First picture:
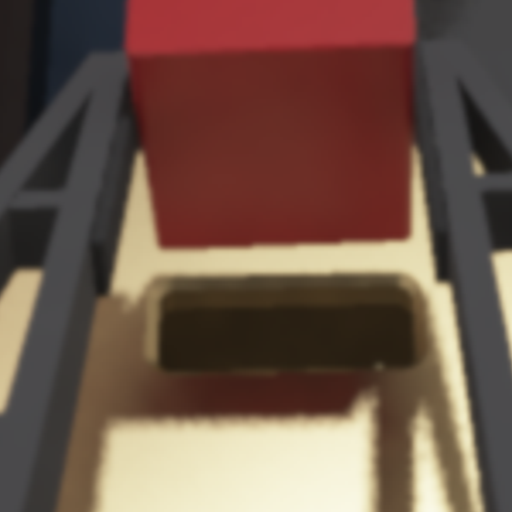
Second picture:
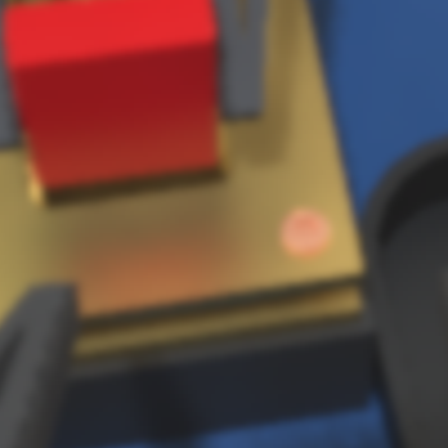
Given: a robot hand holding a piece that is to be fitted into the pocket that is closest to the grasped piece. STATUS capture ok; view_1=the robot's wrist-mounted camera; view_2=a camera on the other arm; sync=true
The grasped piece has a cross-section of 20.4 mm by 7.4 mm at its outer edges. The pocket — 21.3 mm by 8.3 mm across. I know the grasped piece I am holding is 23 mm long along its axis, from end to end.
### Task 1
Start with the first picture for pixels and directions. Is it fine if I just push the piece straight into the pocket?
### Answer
Not yet. Tilt the piece's upper end 2° right, pivoting on its lower end. Shift the piece 4 mm toward the camera. Then slide it straight in.
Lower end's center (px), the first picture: (284, 211)
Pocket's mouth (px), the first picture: (286, 321)
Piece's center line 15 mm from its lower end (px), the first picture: (275, 84)
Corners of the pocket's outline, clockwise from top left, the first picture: (158, 283), (412, 278), (418, 360), (154, 366)
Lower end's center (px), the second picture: (124, 148)
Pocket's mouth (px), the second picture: (128, 160)
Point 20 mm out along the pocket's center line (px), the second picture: (108, 61)
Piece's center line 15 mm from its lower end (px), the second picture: (114, 68)
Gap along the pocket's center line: 9 mm
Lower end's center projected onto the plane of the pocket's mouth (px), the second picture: (132, 190)
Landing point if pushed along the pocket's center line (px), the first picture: (285, 281)
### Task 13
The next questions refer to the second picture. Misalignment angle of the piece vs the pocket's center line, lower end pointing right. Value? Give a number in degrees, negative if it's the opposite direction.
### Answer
-2
